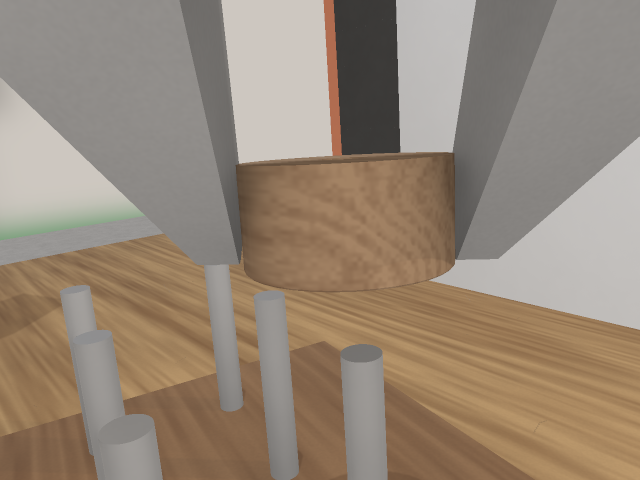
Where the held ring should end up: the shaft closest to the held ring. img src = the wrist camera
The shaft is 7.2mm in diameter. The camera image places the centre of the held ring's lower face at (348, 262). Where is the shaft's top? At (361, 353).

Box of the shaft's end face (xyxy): [340, 344, 382, 362]
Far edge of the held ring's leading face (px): (348, 242)
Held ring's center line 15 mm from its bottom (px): (344, 175)
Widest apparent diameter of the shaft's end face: 42 px
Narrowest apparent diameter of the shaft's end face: 18 px
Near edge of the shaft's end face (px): (362, 362)
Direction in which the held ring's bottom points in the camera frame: [0.05, 0.98, 0.19]
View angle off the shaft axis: 65 deg
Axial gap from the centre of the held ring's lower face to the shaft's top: 14.6 mm
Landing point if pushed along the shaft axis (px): (352, 341)
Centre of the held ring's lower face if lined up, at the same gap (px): (357, 270)

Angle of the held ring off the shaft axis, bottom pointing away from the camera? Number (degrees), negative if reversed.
-2

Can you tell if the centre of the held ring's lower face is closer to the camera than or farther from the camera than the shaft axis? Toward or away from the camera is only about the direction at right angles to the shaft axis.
Farther

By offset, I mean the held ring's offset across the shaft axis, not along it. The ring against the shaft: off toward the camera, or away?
away

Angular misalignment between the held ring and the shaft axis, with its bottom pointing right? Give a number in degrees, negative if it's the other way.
0

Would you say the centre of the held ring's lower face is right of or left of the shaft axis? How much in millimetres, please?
Left, 1.4 mm
